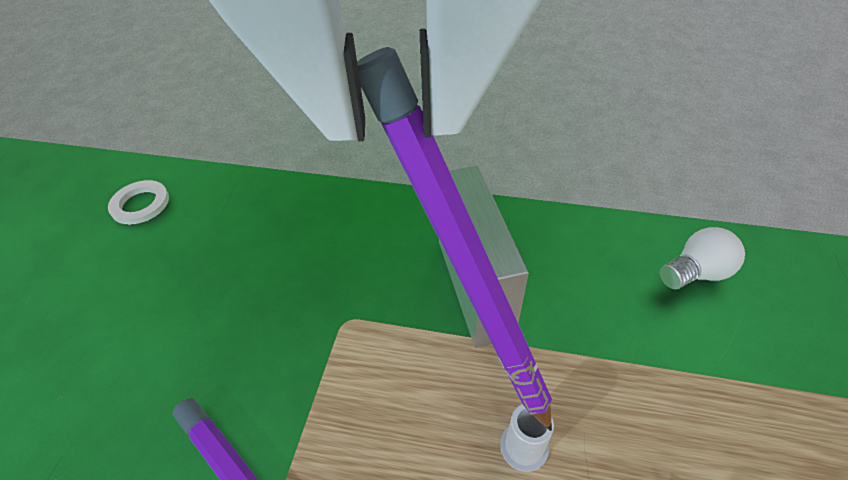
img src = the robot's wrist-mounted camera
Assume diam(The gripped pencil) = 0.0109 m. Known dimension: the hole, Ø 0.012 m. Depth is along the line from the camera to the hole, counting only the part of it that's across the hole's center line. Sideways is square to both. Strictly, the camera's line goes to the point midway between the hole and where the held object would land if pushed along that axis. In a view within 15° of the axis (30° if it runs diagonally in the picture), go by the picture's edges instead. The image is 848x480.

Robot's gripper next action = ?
Swing the gripped pencil's top 27° right and 3° towards the camera, pivoting on its leading end. Move the gripped pencil 0.0070 m left and 0.0026 m away from the camera. Then slide it straight in.

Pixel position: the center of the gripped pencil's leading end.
(550, 429)

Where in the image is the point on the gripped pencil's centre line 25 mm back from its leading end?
(530, 387)

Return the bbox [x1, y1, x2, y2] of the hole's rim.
[517, 407, 548, 437]

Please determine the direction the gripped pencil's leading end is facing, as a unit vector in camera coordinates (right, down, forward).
[0.40, 0.77, 0.50]

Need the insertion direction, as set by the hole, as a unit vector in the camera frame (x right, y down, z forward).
[0.03, 0.65, 0.76]

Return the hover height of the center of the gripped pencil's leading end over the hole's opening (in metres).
0.0073

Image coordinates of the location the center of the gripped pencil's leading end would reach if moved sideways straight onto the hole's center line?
(535, 415)

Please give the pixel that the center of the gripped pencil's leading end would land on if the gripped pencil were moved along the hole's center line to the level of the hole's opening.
(547, 436)
